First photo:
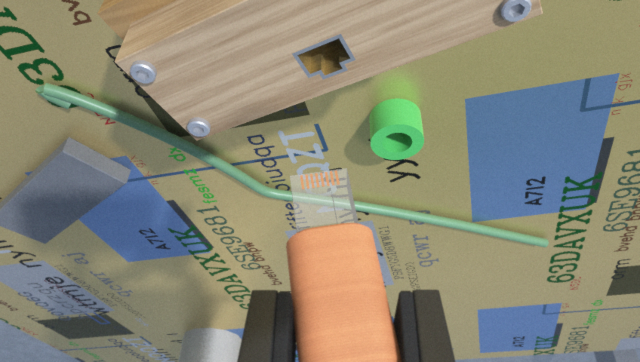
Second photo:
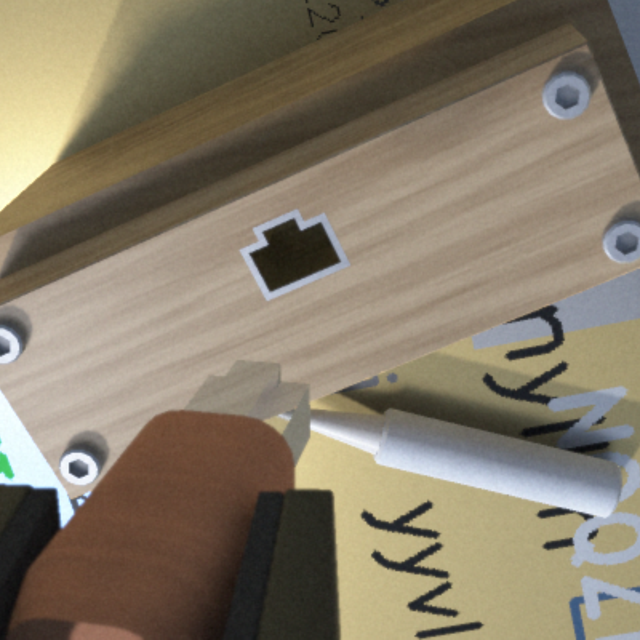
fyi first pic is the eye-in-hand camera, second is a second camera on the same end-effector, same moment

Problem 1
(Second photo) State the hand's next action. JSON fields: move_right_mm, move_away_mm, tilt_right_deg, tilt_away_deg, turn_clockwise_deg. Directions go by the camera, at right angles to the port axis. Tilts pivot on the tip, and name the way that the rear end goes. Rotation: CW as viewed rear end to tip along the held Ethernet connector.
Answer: {"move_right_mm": -0.4, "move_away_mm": -1.8, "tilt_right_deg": 9, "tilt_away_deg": -1, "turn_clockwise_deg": -25}
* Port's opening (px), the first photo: (324, 56)
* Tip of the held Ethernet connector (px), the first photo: (318, 180)
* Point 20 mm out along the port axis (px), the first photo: (321, 111)
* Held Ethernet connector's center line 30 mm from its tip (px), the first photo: (342, 319)
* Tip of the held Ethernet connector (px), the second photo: (260, 404)
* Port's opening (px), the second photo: (295, 257)
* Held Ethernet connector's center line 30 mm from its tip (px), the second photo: (163, 562)
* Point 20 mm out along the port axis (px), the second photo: (281, 311)
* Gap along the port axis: 42.2 mm
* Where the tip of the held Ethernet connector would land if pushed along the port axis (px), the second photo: (295, 269)
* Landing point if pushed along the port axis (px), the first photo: (323, 50)
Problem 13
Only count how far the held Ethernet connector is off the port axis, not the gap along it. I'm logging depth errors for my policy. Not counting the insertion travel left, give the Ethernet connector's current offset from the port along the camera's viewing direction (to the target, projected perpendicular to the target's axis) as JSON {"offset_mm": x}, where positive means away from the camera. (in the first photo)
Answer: {"offset_mm": -1.9}
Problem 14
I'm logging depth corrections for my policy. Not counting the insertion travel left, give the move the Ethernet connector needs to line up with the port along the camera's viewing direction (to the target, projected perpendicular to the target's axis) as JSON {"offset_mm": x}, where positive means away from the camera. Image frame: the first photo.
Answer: {"offset_mm": 1.9}
